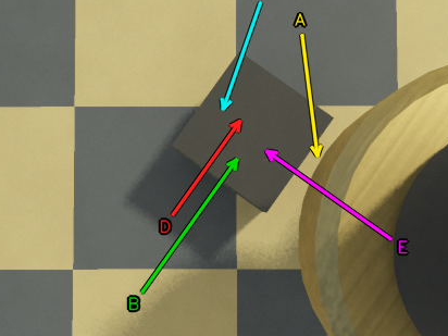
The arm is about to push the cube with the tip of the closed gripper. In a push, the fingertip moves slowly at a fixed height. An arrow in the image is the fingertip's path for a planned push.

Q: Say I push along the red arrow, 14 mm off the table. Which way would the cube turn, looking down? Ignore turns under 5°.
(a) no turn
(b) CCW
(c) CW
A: c
